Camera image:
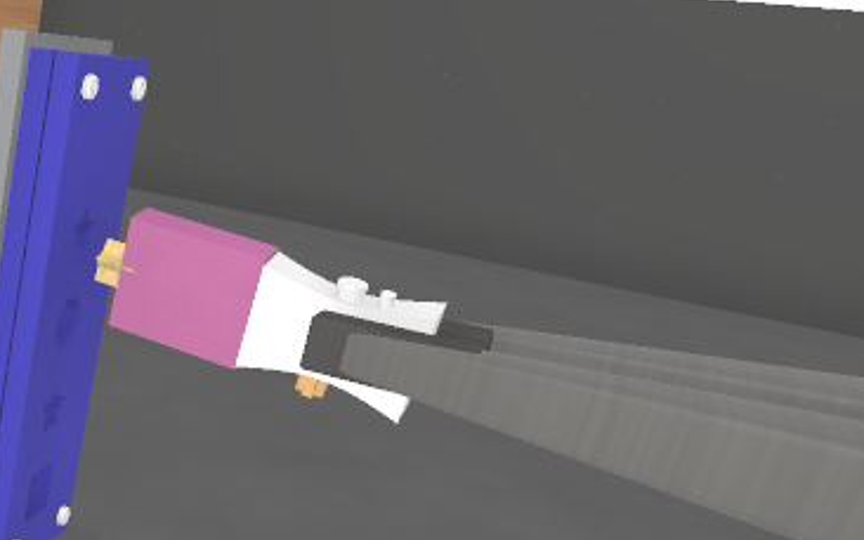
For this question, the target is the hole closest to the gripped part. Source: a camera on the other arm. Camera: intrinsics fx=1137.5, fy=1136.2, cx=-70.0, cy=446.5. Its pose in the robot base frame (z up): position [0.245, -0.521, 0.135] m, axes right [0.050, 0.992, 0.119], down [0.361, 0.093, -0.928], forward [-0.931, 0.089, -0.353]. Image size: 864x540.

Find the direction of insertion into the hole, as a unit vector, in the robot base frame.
[-0.56, -0.83, 0.00]
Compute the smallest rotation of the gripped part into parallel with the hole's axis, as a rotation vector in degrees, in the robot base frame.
[5, -3, -1]
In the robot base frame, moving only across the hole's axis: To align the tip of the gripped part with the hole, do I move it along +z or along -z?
+z
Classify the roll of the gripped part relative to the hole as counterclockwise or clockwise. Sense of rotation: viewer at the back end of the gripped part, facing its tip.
counterclockwise
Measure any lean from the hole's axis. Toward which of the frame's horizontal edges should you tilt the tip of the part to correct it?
Toward the bottom edge
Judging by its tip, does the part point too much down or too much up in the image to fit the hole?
up
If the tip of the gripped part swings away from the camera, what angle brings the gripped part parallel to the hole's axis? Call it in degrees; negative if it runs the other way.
1.7
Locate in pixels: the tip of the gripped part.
[103, 259]
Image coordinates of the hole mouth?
[82, 232]
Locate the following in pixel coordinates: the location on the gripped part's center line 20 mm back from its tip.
[197, 290]
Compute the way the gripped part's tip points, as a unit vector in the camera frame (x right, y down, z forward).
[-0.84, -0.36, 0.40]
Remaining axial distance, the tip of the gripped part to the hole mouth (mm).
6 mm
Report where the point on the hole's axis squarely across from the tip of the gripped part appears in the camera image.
[108, 238]
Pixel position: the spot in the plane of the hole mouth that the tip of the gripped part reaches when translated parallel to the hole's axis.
[77, 253]
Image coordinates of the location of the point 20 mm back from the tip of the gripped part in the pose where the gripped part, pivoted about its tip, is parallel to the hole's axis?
[199, 280]
